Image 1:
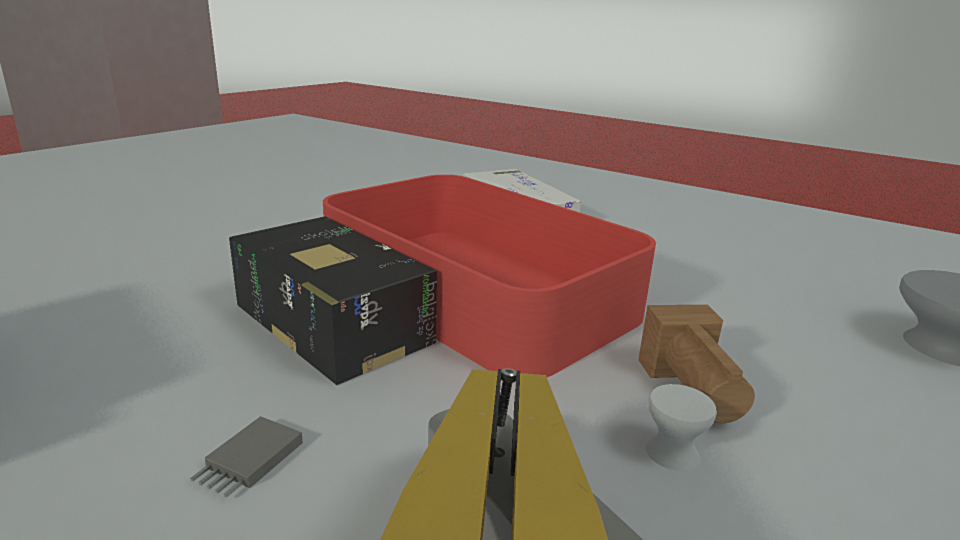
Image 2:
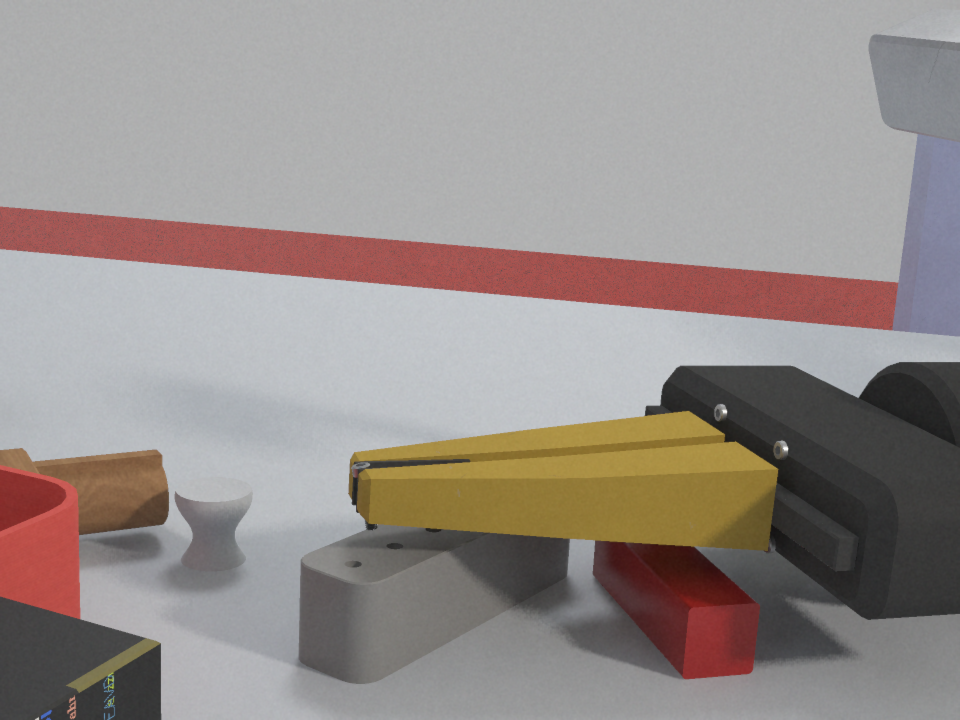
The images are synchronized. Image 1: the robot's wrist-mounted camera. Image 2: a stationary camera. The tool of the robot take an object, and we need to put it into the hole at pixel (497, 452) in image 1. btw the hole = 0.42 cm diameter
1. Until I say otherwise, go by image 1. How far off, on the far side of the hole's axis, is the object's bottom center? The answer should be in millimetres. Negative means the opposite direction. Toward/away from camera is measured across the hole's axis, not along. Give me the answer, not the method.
6.0
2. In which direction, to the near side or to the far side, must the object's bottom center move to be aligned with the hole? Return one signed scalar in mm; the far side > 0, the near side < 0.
-6.0
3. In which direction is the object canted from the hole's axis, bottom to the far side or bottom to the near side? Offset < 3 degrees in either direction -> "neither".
Near side
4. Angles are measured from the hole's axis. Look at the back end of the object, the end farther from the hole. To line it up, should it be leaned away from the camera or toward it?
Toward it
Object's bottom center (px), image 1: (499, 424)
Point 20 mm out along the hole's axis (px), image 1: (501, 392)
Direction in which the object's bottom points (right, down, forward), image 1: [-0.15, 0.96, 0.22]
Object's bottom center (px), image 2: (371, 528)
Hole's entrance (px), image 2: (394, 546)
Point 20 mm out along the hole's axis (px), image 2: (397, 469)
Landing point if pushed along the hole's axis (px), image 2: (371, 547)
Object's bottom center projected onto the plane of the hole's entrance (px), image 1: (499, 438)
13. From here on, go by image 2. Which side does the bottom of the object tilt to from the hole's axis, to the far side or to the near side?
Near side
